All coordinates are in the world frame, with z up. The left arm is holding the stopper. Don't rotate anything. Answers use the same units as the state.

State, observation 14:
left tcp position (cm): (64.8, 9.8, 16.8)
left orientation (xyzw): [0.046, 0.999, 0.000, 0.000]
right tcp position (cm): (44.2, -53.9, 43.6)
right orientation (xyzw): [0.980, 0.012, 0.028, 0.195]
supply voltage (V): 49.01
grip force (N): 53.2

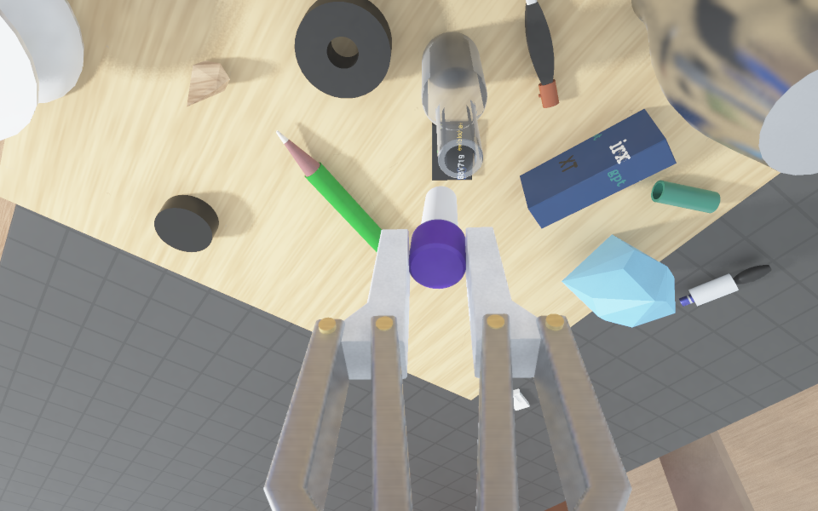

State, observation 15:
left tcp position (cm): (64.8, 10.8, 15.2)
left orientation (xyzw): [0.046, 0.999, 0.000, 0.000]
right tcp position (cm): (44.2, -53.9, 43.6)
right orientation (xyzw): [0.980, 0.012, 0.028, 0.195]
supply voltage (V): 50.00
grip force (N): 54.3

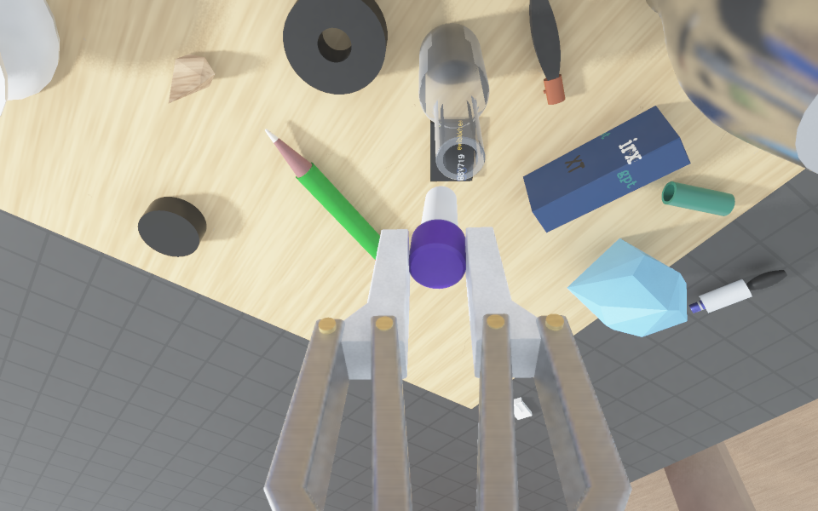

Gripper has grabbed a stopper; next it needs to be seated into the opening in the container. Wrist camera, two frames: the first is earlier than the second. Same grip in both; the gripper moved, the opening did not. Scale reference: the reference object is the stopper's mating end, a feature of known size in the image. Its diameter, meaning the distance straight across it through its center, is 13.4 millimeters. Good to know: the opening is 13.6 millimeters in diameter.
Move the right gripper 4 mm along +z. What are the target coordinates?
(44.2, -53.9, 44.0)
